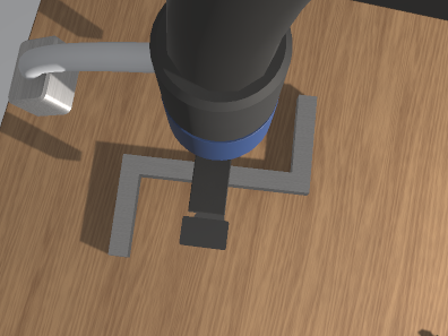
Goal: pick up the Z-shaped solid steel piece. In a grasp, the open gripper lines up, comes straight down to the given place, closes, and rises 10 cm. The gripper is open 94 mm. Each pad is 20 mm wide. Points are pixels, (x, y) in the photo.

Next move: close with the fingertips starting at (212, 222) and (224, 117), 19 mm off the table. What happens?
The fingers miss it, and close on air.
